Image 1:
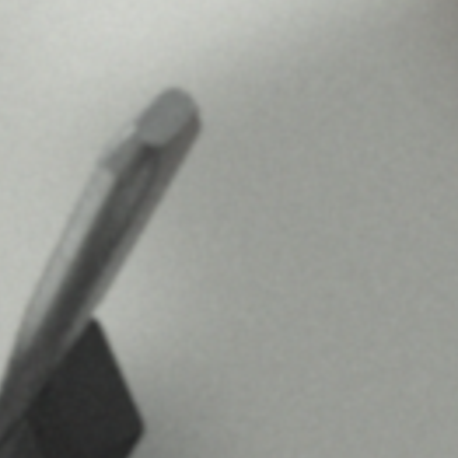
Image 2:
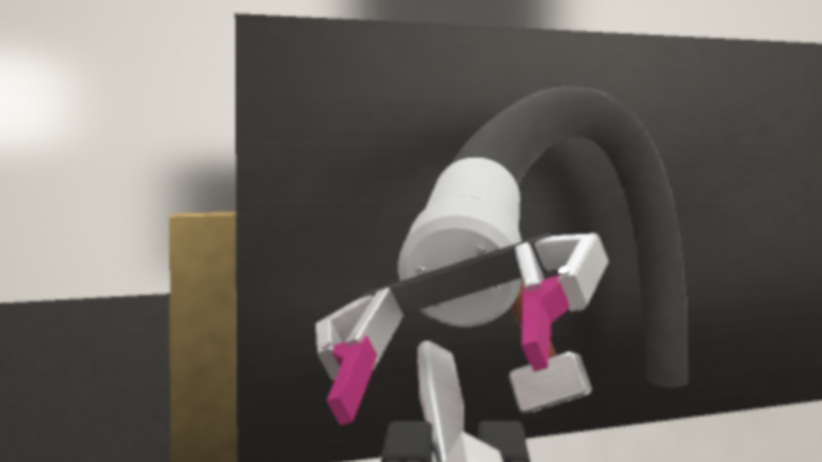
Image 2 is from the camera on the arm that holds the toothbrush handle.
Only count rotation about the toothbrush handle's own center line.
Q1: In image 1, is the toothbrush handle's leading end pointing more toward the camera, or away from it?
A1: Toward
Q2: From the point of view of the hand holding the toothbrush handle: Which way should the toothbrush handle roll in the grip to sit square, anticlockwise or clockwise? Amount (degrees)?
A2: Anticlockwise, 30 deg
